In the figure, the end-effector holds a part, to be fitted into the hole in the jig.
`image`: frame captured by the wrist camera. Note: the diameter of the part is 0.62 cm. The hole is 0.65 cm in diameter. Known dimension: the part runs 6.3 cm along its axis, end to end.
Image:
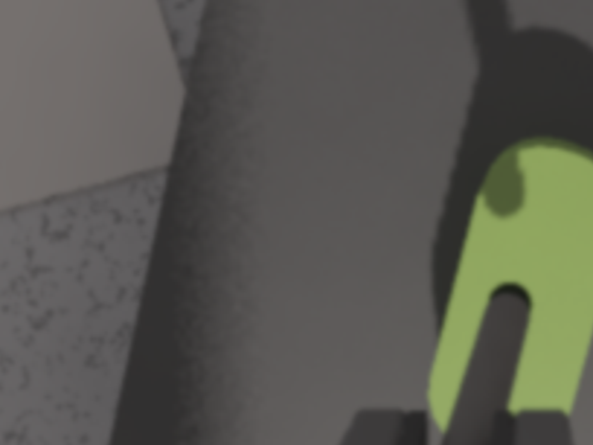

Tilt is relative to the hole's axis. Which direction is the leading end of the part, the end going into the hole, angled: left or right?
right
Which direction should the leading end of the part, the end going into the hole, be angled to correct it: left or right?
left
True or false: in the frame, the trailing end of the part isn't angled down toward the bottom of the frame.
False
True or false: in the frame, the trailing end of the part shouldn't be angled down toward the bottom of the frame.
True
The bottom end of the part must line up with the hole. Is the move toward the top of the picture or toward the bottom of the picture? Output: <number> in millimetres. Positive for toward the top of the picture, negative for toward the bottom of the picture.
-1.5
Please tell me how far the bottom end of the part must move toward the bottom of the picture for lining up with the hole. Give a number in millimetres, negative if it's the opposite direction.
1.5
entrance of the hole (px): (510, 304)
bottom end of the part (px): (507, 315)
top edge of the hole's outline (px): (509, 281)
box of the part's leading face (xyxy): [483, 293, 530, 337]
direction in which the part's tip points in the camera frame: [0.07, -0.42, 0.91]
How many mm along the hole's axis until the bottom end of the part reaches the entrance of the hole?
Hard to tell from nearly end-on: roughly 3 to 27 mm. A look from the side would settle it.
